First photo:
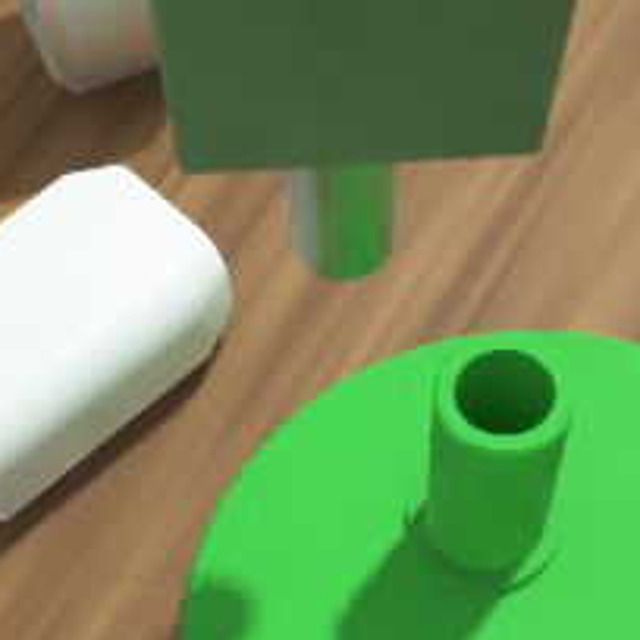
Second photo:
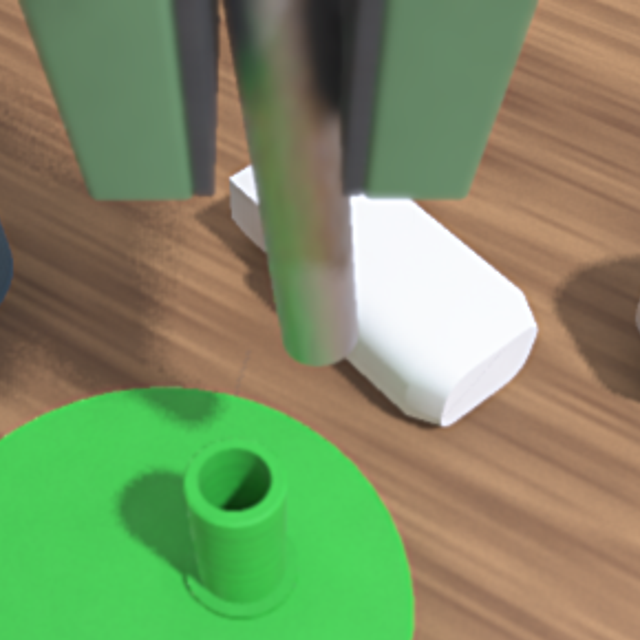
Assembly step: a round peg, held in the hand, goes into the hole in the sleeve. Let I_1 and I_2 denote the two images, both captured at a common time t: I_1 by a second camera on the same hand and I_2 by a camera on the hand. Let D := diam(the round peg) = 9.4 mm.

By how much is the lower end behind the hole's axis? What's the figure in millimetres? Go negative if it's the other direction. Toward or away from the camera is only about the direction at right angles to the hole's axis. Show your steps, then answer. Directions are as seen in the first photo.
The first photo: lower end at (343, 233), hole at (504, 392)
The second photo: lower end at (320, 334), hole at (234, 479)
Let g be the gap along the axis, d the offset away from the first photo's camera, and s the offset to the right in the first photo
s ≈ -15.3 mm
In the first photo it looks 11.8 mm out along the axis: 0.58 g + 0.81 d + 0.09 s = 11.8
In the second photo it looks 12.0 mm across the axis (right is positive): 0.98 d - 0.22 s = 12.0
Solving: g = 10.4 mm, d = 8.8 mm
Answer: 8.8
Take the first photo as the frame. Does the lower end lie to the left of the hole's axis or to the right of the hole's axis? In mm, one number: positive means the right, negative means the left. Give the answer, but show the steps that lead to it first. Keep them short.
Lower end at (343, 233), hole at (504, 392)
Gap along the axis ≈ 10.4 mm
Pushed straight in, it lands at (347, 311)
Its miss has a component of 160.2 px to the left
Scale that way ≈ 10.48 px/mm
Offset = 160.2 / 10.48 = 15.3 mm
Answer: -15.3
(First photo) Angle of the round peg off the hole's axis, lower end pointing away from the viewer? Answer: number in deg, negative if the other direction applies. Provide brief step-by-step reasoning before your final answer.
If it were straight, the round peg would be seen about 42° from end-on
It's seen about 35° from end-on
Its rear end leans 42 - 35 = 7° toward the viewer, so its lower end points away from the viewer
Answer: 7
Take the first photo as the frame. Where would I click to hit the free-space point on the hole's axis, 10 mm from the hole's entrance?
(515, 322)
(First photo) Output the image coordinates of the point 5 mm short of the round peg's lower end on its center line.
(342, 197)
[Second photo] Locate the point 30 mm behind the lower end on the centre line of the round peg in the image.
(292, 96)
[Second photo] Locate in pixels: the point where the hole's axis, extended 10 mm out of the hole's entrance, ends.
(230, 431)
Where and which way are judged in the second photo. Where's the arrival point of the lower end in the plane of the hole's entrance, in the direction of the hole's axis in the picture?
(316, 390)
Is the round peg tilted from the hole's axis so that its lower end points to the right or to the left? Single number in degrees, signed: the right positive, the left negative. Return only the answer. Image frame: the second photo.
7
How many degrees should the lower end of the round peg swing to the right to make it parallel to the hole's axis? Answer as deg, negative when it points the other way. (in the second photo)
-7
